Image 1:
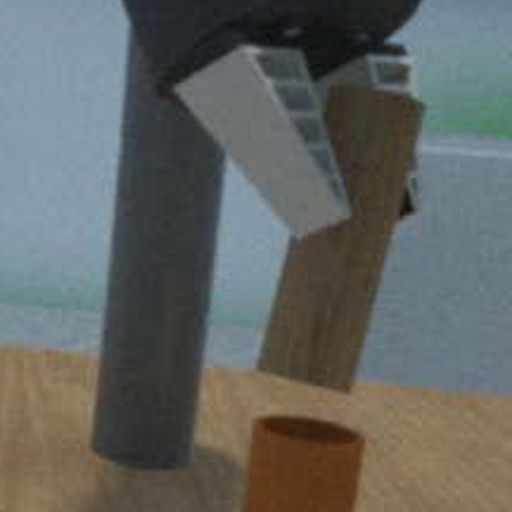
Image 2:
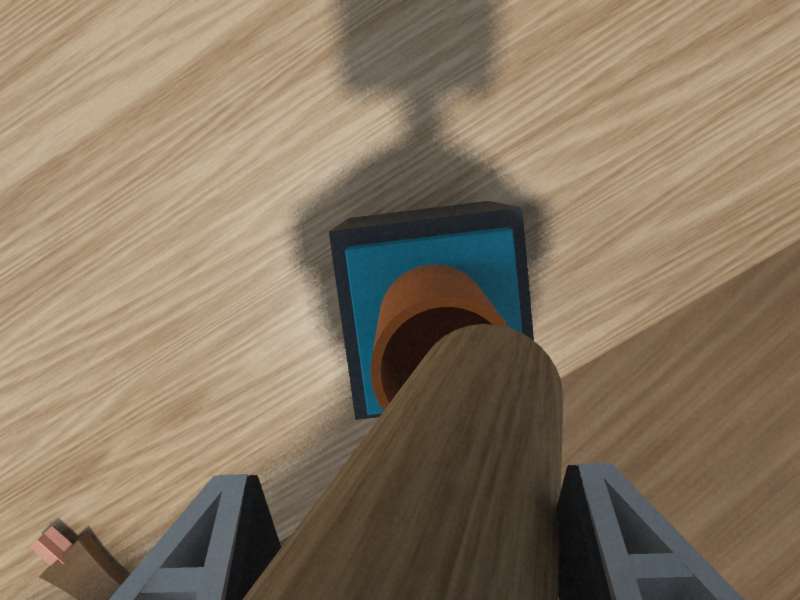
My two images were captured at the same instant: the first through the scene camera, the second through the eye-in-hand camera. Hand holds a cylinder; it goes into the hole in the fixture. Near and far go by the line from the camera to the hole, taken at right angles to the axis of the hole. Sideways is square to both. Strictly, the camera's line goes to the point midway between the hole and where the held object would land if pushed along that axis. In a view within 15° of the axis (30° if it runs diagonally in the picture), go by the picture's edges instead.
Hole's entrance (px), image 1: (308, 430)
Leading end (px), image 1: (302, 382)
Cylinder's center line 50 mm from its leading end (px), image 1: (349, 203)
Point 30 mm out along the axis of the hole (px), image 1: (323, 324)
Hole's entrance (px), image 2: (446, 371)
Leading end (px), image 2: (487, 395)
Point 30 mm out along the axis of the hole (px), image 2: (460, 430)
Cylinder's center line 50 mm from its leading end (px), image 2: (426, 569)
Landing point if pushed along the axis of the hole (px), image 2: (478, 371)
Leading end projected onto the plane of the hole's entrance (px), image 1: (295, 432)
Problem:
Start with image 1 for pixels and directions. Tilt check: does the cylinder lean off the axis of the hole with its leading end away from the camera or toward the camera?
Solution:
Toward
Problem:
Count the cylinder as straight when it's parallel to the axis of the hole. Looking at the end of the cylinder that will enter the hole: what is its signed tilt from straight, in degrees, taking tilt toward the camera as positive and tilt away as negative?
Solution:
13°
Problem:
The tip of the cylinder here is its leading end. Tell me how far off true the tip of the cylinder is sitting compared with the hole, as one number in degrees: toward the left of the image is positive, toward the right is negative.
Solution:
6°
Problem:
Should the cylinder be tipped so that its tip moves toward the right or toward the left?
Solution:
Its tip should move toward the right.
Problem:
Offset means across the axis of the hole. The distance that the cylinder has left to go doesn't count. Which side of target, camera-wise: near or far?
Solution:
Near.
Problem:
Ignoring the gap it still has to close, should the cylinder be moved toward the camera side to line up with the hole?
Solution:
No
